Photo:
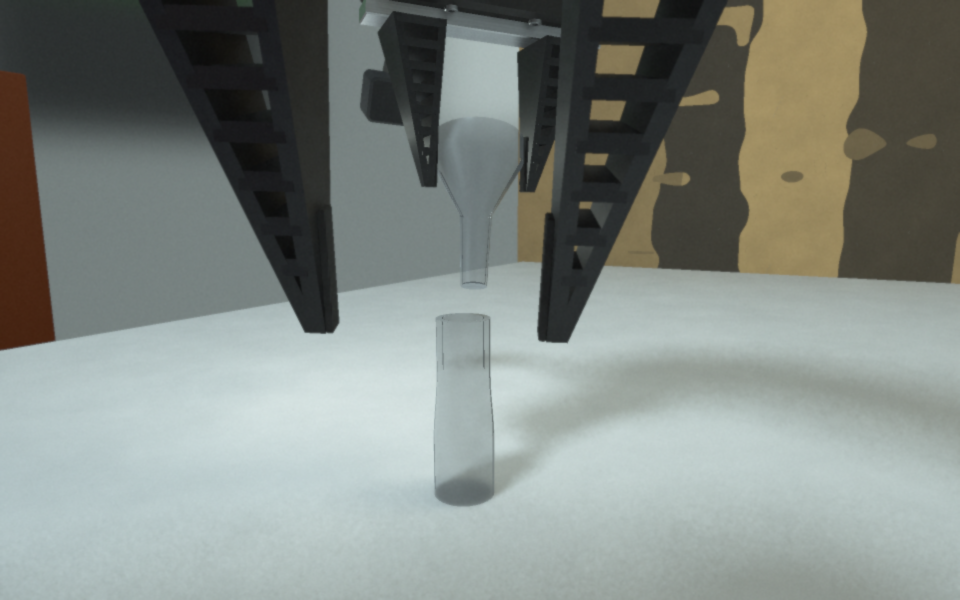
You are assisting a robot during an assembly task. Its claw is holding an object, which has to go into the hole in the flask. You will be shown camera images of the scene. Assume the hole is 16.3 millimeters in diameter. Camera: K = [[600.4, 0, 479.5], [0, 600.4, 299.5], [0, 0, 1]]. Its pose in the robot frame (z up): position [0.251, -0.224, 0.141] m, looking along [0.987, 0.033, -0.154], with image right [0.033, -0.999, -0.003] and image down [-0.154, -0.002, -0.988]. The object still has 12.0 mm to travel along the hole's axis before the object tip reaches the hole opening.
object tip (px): (473, 286)
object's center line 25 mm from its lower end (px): (475, 225)
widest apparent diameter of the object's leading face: 26 px
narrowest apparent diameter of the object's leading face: 6 px
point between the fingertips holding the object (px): (479, 189)
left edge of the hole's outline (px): (442, 317)
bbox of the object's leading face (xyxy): [460, 283, 486, 289]
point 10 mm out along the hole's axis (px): (462, 292)
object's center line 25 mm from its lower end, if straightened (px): (473, 221)
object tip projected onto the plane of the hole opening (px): (473, 316)
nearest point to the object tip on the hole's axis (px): (462, 287)
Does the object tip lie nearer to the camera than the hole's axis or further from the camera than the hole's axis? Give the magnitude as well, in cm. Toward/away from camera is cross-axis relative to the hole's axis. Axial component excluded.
0.17 cm further
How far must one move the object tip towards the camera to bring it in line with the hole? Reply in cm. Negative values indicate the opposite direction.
0.17
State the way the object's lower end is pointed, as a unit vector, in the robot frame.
[-0.37, 0.02, -0.93]
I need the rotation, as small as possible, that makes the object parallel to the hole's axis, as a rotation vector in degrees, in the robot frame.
[-1, -22, 0]
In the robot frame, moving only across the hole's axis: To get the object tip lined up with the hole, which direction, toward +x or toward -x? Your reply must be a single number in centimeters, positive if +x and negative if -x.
-0.20
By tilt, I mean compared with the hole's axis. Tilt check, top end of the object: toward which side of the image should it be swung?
Left
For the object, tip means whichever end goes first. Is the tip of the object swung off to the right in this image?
No.
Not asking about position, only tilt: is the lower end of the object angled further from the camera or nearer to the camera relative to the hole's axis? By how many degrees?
21.5 degrees nearer
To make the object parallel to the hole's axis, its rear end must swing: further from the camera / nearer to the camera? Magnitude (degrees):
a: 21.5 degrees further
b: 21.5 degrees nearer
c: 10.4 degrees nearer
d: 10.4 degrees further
b
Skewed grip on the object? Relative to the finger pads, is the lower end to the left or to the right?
left
